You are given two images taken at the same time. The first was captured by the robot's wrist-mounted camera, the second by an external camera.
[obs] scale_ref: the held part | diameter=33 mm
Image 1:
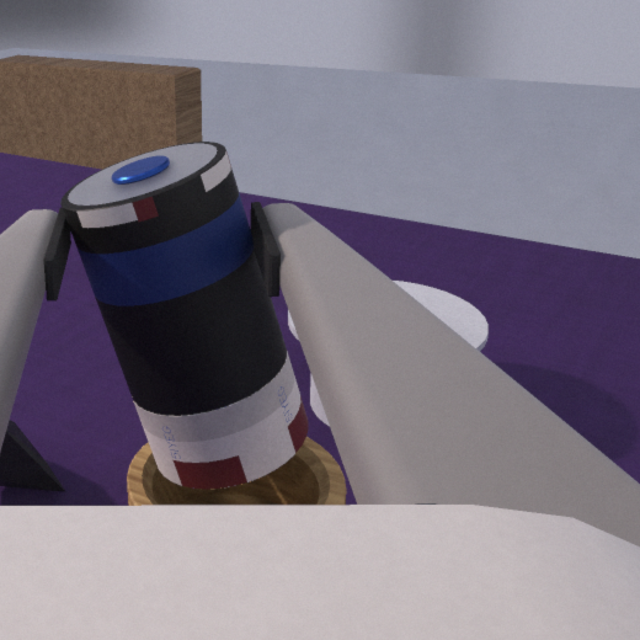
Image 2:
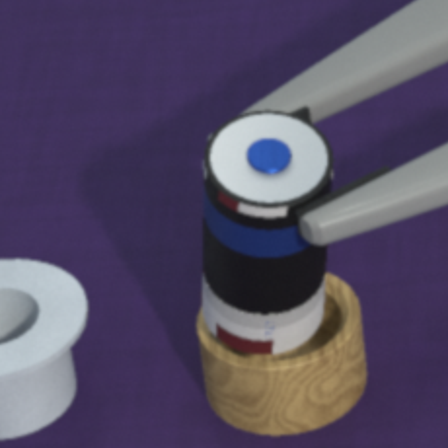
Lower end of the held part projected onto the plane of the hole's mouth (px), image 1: (231, 462)

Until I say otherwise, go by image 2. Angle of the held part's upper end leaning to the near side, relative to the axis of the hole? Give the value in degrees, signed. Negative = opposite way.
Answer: 15

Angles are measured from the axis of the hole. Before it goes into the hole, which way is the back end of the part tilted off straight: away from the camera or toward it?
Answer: The back end is tilted 15° toward the camera.

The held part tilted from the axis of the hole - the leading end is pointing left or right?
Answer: Left

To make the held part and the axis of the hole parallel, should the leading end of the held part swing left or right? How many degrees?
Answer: 6 deg right
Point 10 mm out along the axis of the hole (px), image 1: (234, 434)
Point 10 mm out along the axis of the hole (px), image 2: (274, 286)
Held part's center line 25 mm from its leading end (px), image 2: (265, 247)
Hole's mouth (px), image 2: (278, 315)
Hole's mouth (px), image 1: (234, 475)

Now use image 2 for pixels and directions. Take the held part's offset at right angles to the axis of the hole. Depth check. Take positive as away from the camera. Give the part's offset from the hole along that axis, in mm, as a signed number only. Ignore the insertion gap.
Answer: -2.4

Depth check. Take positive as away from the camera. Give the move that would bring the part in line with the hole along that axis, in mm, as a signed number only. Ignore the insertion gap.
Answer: +2.4
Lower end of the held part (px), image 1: (231, 439)
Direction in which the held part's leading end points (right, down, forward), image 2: [-0.05, 0.72, 0.69]
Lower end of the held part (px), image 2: (262, 306)
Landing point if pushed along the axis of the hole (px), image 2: (264, 322)

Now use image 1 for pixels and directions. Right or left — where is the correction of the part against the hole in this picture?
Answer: Right

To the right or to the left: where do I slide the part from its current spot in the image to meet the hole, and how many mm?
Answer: To the right, 0.6 mm
